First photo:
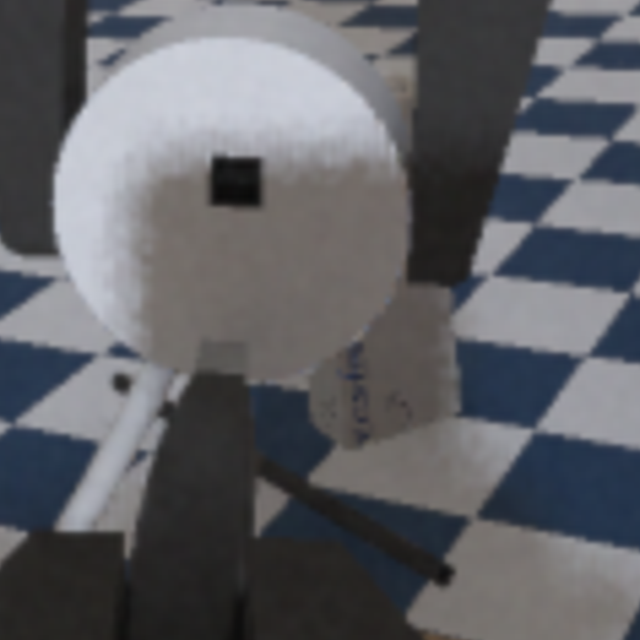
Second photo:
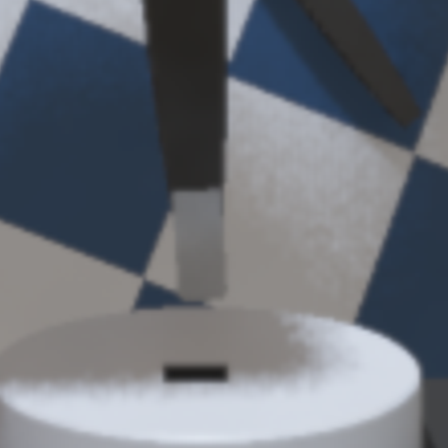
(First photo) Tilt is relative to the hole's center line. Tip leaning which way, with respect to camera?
Away from the camera.
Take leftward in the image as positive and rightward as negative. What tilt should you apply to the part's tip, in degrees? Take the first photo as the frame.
-2°
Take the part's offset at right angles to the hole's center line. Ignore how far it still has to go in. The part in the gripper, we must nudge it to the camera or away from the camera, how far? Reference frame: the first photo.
To the camera, 18 mm.
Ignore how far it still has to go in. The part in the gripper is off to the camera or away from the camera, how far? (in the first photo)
Away from the camera, 18 mm.
